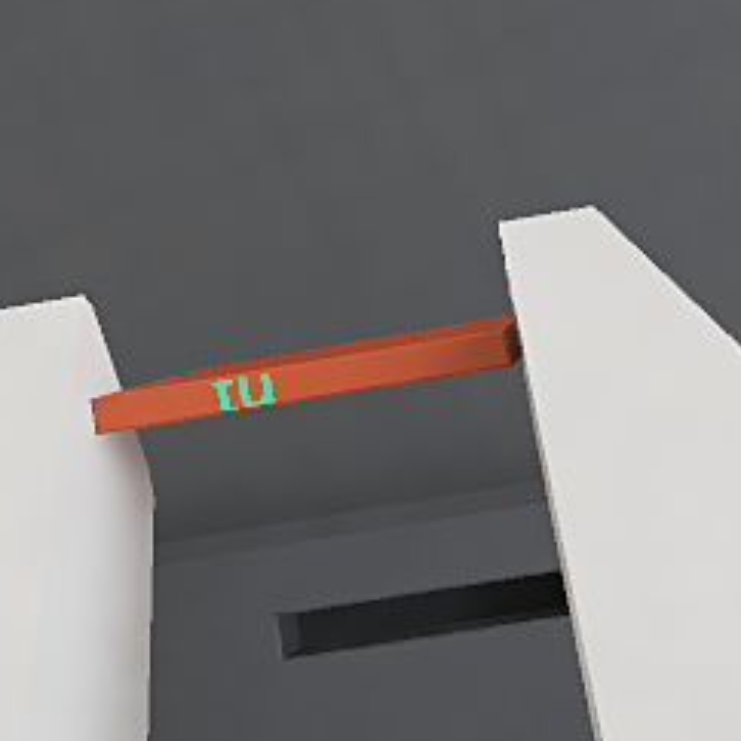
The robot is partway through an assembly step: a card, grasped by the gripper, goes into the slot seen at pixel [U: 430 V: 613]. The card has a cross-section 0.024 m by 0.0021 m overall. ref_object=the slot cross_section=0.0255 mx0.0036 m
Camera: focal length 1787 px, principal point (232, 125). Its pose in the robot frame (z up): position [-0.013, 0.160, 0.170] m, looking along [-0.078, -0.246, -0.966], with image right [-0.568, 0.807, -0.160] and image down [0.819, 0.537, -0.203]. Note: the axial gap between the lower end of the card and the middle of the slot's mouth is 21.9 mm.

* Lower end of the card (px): (370, 354)
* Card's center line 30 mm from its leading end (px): (301, 380)
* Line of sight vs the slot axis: 5°
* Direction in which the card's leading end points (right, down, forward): [0.21, 0.07, 0.98]
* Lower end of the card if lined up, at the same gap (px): (413, 632)
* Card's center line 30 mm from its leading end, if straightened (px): (325, 312)
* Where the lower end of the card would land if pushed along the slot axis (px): (392, 374)

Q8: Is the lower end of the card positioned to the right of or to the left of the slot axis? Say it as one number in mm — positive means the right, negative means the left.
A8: -3

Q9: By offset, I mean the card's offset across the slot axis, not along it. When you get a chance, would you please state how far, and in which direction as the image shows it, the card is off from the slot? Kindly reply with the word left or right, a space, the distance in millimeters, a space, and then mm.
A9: left 3 mm

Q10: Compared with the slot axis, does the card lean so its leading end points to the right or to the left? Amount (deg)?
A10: Right, 3°

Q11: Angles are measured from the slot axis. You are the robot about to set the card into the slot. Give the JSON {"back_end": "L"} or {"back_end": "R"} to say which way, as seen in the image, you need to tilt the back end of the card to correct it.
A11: {"back_end": "R"}

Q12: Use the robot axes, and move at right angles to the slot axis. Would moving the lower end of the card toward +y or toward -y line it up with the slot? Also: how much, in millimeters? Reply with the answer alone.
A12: +y, 14 mm

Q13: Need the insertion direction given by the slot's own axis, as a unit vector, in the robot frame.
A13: [0.00, 0.00, -1.00]

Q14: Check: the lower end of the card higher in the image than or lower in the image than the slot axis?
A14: Higher

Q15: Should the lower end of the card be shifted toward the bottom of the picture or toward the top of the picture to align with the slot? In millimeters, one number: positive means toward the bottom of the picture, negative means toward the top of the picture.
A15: 20

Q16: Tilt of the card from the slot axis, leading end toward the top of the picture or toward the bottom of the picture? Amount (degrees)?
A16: Up, 7°

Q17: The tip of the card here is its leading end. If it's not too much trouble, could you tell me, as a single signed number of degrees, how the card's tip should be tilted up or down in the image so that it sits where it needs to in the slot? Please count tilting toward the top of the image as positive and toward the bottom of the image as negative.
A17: -7°

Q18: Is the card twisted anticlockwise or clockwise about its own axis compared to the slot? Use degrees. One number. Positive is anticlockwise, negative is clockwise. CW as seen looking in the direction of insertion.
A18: 0
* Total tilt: 8°
